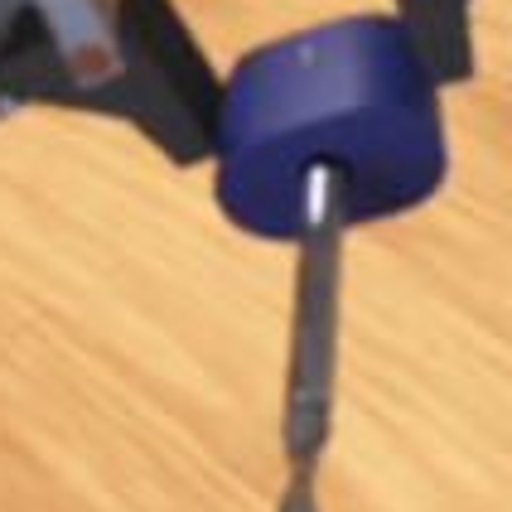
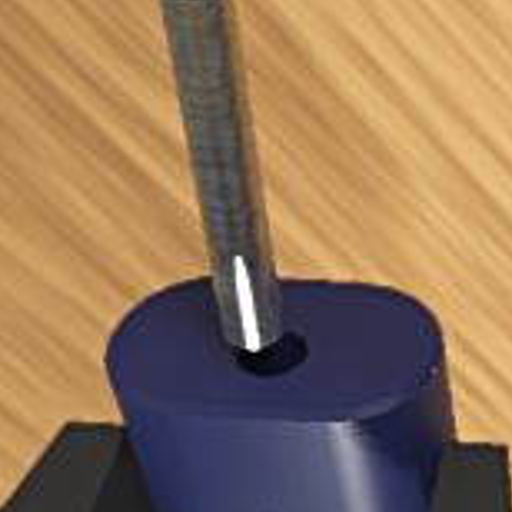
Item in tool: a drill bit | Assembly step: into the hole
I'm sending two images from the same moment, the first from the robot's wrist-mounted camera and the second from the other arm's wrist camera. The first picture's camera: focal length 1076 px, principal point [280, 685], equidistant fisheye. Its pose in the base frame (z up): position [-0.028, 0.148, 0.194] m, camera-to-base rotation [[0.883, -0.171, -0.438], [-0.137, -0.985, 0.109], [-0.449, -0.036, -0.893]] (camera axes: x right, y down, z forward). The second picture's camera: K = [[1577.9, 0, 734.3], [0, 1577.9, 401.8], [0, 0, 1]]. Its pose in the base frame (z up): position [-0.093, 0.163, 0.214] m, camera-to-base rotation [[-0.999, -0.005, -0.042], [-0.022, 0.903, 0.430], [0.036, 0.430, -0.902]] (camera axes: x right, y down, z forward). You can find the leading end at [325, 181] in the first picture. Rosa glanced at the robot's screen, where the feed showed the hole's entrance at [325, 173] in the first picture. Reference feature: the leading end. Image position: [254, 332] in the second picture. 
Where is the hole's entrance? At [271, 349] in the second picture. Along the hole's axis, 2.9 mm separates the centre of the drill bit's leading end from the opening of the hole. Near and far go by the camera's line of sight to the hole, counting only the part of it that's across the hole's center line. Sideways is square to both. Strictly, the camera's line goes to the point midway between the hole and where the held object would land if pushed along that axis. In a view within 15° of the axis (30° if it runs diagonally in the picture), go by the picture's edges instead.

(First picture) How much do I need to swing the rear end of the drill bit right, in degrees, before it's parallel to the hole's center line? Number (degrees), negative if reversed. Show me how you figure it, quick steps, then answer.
Leading end at [325, 181]
30 mm back along its center line: [309, 395]
If it were straight, that would be at [323, 388]
The difference has a component of 14.4 px left
At about 11.11 px/mm, that's 14.4 / 11.11 = 1.3 mm
Its rear end leans asin(1.3 / 30) = 2° that way, so its leading end points right
Final answer: 2
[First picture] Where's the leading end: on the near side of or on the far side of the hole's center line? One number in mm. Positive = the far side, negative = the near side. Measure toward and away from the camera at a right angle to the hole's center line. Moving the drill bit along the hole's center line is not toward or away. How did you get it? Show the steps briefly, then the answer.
The first picture: leading end at [325, 181], hole at [325, 173]
The second picture: leading end at [254, 332], hole at [271, 349]
Let g be the gap along the axis, d the offset away from the first picture's camera, and s the offset to the right in the first picture
s ≈ 0.0 mm
In the first picture it looks 0.8 mm out along the axis: 0.62 g + 0.79 d = 0.8
In the second picture it looks -0.9 mm across the axis (right is positive): 0.72 d - 0.7 s = -0.9
Solving: g = 2.9 mm, d = -1.2 mm
Final answer: -1.2
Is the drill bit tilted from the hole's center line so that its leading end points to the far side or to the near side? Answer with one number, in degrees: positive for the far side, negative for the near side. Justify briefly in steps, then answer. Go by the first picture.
If it were straight, the drill bit would be seen about 38° from end-on
It's seen about 41° from end-on
Its rear end leans 41 - 38 = 3° to the far side, so its leading end points to the near side
Final answer: -3
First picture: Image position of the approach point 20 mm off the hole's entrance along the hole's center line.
[324, 297]
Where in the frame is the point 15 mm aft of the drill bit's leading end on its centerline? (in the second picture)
[228, 178]
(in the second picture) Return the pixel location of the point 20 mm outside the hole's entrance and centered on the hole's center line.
[220, 147]
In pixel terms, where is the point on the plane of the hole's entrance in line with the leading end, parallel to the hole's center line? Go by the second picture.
[261, 359]
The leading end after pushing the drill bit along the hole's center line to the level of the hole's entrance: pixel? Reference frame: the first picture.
[325, 165]
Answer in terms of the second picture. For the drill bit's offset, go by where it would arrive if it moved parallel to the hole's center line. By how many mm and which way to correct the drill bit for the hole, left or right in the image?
0.9 mm right
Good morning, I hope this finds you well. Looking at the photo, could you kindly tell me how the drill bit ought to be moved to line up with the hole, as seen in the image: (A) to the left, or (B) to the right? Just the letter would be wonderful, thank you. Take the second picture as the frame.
B
